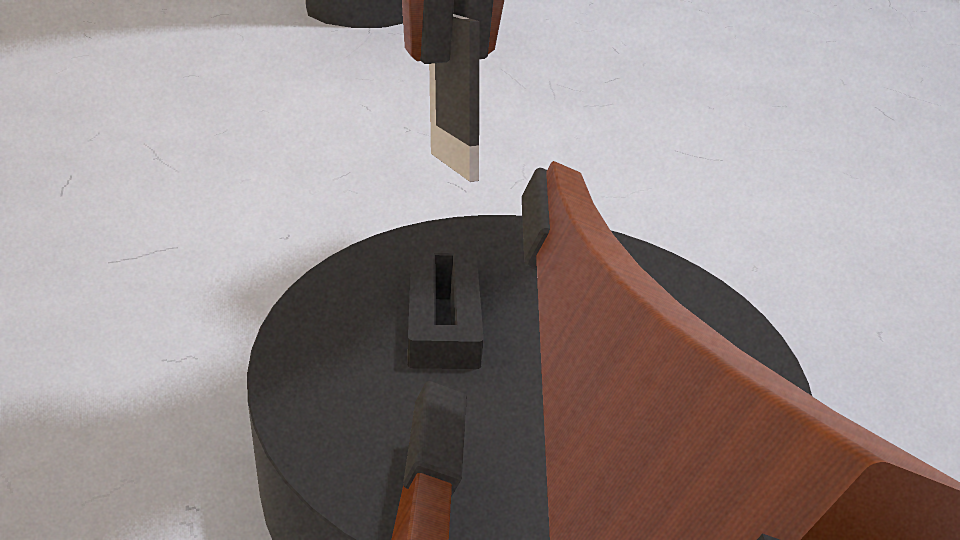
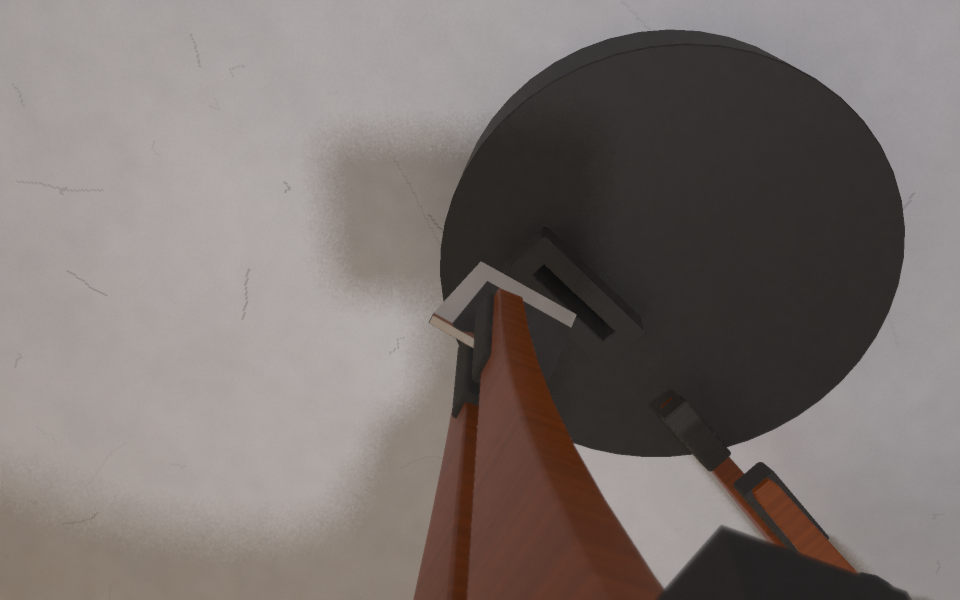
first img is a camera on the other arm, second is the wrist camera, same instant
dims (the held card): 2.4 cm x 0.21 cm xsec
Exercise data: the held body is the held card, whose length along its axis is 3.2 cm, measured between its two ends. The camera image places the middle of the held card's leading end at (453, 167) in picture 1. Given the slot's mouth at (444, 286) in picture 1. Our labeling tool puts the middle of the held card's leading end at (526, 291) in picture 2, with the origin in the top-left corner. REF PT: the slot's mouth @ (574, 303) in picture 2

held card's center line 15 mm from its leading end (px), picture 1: (453, 98)
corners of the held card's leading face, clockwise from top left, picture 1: (430, 154), (439, 153), (479, 181), (469, 182)
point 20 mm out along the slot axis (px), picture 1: (448, 205)
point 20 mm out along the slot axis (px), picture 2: (575, 344)
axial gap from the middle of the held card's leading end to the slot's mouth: 19.9 mm
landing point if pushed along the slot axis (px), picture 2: (530, 255)
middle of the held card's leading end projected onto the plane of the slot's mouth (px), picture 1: (449, 244)
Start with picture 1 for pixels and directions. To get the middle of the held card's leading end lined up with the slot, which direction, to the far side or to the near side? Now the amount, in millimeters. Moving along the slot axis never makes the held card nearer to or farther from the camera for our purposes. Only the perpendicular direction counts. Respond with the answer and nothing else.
17.2 mm to the near side
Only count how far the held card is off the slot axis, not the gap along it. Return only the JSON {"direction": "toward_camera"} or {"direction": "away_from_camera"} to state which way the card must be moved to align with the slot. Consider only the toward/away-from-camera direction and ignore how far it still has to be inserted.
{"direction": "toward_camera"}
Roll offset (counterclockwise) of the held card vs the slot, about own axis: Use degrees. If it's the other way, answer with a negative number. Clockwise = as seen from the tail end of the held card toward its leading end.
19
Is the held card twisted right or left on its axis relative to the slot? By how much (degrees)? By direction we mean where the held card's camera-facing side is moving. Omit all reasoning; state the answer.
19° right
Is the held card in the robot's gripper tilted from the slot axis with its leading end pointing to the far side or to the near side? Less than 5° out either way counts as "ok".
near side
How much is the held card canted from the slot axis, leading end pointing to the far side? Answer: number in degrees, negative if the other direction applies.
-11
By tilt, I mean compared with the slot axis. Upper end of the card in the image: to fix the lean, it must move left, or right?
right
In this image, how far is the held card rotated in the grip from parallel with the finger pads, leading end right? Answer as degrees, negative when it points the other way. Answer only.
-2
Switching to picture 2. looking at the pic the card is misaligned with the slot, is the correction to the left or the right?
to the right
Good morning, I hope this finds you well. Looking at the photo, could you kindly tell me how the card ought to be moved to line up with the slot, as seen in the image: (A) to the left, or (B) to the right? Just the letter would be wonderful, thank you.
B
